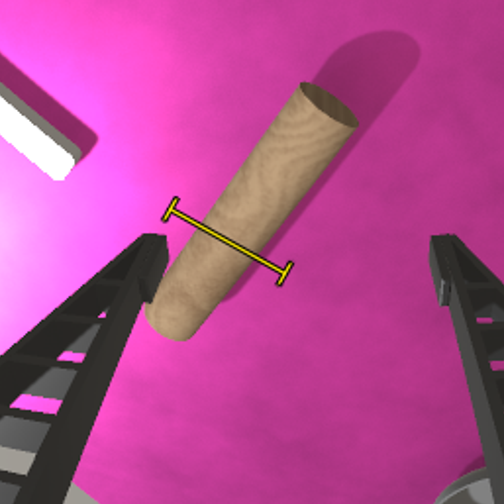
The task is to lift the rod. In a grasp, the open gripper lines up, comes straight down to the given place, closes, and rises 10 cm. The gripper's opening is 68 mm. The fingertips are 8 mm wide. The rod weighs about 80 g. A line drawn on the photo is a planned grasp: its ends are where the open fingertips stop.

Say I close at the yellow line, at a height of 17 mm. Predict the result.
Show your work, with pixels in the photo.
Open fingertips: (170, 209) and (284, 273)
Way in: clear.
The fingers overlap it by 16 mm from their tips.
Width at the pads: 32 mm
Once gripped, the pads press on it about 5° from head-on.
Weight: about 80 g
Center of mass: (240, 224), 13 mm horizontally from the middle of where it's gripped
The pads can hold that.
Answer: It's held firmly, and lifts cleanly.
